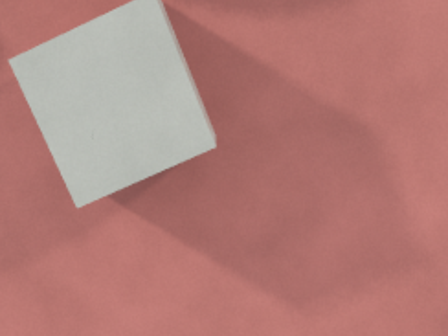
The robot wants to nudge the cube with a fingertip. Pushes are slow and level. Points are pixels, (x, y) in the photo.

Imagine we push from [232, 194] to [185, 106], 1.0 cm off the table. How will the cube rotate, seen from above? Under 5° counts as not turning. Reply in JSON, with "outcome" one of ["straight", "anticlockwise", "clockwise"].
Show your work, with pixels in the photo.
In the photo, it goes mostly up.
The center of mass is at [120, 100]. Projected to the push's height, it's at [124, 99].
The push's line passes right of the center of mass.
Pushing up, right of the center of mass, turns it counterclockwise.
Answer: {"outcome": "anticlockwise"}
